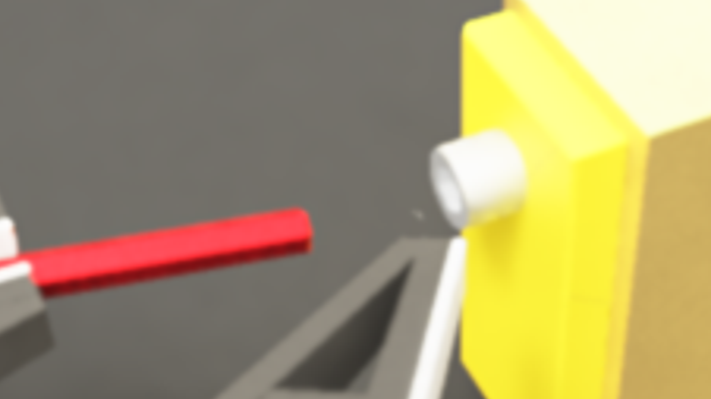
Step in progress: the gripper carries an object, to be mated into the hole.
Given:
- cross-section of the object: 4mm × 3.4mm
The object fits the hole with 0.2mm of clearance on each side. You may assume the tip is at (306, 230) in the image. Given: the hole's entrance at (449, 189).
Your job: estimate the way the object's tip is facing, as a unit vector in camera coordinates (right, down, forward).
[0.92, -0.15, 0.37]

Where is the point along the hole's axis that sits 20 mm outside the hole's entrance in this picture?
(230, 263)

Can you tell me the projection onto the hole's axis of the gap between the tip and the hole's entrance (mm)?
13.3 mm

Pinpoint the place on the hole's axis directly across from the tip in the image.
(307, 237)

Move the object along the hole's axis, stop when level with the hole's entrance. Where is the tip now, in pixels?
(448, 182)

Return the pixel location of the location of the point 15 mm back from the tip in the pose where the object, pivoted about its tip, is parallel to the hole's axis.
(130, 289)

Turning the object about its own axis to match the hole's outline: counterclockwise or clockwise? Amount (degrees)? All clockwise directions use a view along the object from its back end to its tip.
Can't tell exactly from this view: probably between 8° clockwise and 24° counterclockwise. A closer look or another angle would help.

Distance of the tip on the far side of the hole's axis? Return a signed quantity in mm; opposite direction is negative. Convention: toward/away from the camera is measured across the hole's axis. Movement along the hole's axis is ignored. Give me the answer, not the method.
-0.5
